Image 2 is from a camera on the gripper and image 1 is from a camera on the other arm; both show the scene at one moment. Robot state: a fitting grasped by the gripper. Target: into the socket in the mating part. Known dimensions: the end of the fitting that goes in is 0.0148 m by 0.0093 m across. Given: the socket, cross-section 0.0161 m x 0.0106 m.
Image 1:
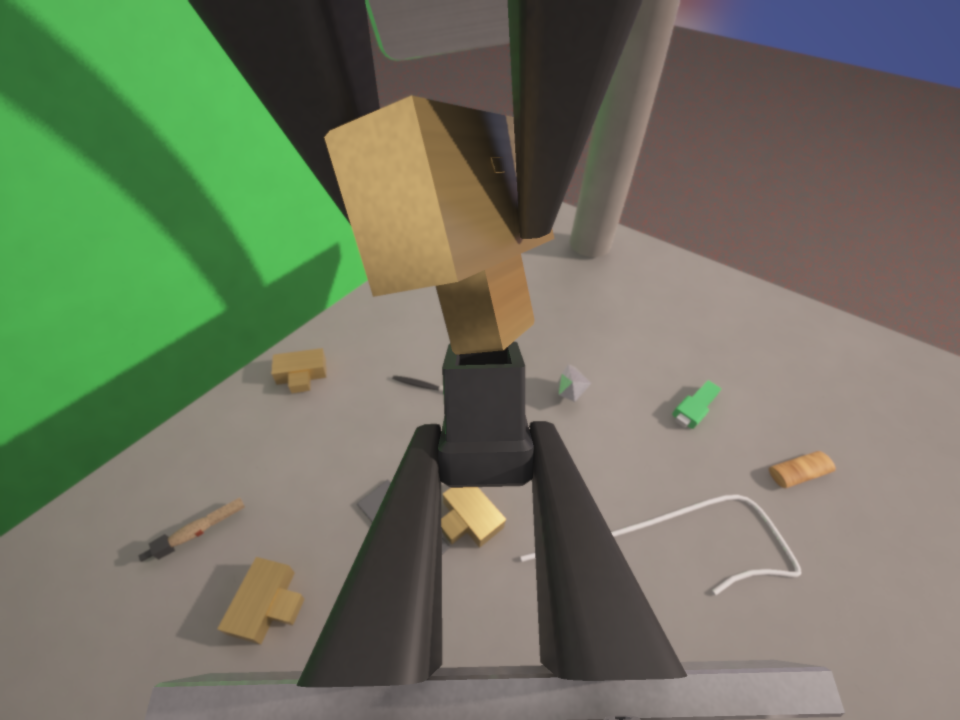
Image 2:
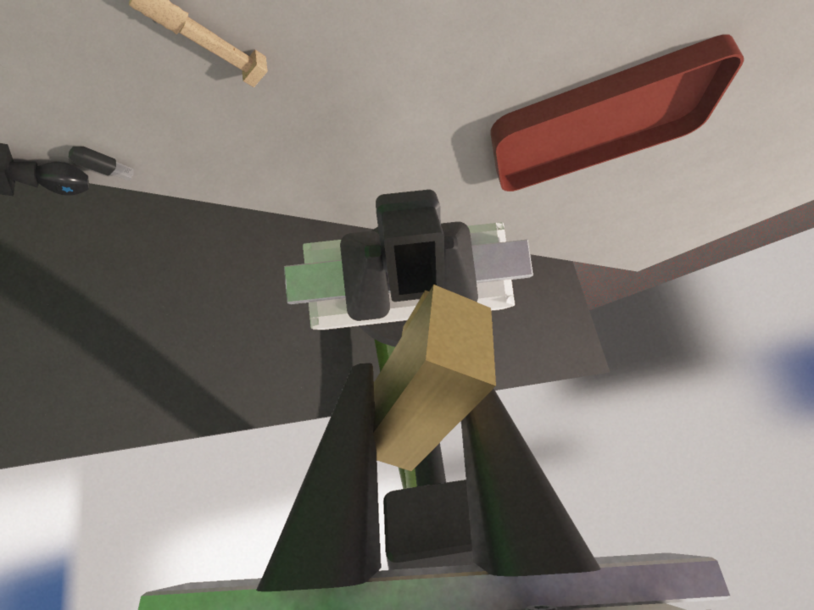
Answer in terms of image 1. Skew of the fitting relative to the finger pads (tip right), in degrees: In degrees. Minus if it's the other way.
+9
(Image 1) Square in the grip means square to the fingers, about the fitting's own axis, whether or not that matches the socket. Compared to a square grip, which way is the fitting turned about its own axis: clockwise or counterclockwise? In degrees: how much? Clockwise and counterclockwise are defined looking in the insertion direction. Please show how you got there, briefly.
Across its tip, its midline runs from (474, 341) to (519, 336)
Square in the fingers, that would run from (471, 344) to (521, 333)
So it's rolled about 26° clockwise
Answer: clockwise, 26°
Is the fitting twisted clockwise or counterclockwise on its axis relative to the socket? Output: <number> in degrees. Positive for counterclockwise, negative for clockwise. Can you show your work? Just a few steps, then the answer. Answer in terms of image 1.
Across its tip, its midline runs from (474, 341) to (519, 336)
Matched to the socket, that would run from (471, 344) to (521, 333)
So it's rolled about 27° clockwise
Answer: -27
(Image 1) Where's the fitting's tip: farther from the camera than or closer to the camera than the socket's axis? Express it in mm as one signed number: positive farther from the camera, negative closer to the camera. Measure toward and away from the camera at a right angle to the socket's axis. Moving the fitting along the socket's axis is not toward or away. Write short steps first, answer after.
Image 1: tip at (496, 338), socket at (483, 353)
Image 2: tip at (429, 313), socket at (416, 269)
Let g be the gap along the axis, d the offset away from image 1's camera, and s the offset to the right in image 1
s ≈ 2.5 mm
In image 1 it looks 2.5 mm out along the axis: 0.97 g + 0.25 d = 2.5
In image 2 it looks 12.6 mm out along the axis: 0.58 g - 0.81 d + 0.09 s = 12.6
Solving: g = 5.5 mm, d = -11.3 mm
Answer: -11.3
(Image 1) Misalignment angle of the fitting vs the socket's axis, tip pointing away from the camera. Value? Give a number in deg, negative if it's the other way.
+1
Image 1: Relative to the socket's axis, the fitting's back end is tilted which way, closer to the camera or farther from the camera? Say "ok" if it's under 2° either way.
ok
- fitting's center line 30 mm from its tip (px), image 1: (454, 157)
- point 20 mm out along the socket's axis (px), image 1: (480, 251)
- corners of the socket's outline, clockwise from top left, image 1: (458, 345), (507, 343), (512, 364), (454, 365)
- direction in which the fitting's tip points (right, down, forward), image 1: [0.23, 0.93, 0.28]
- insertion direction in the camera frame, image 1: [0.03, 0.96, 0.27]
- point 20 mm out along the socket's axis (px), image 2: (425, 319)
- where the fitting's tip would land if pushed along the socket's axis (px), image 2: (426, 300)
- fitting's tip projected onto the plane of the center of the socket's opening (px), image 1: (496, 369)
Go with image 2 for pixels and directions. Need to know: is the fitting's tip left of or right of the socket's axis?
right
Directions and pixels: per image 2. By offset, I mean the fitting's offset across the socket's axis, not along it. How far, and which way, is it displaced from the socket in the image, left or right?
1.2 mm right
